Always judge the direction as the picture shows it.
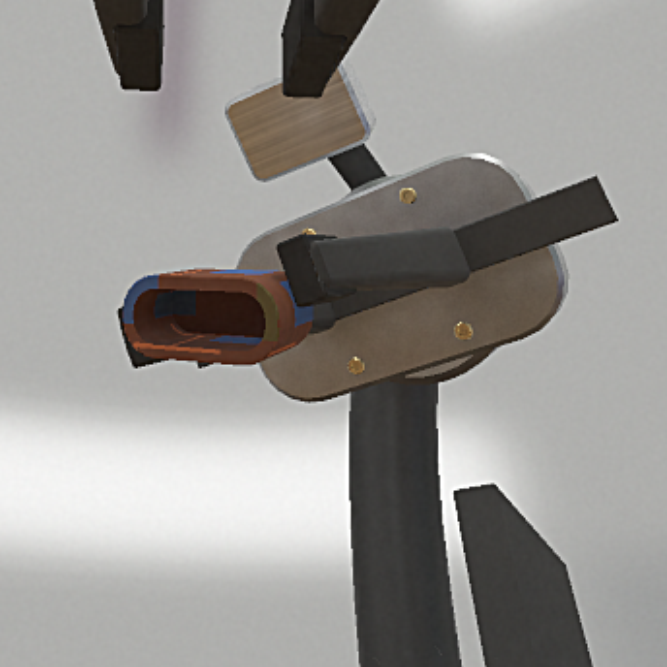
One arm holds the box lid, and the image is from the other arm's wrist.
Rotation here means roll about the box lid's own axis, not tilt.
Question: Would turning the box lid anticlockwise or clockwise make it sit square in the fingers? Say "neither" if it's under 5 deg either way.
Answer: Anticlockwise
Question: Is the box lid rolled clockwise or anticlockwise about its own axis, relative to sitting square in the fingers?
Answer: Clockwise
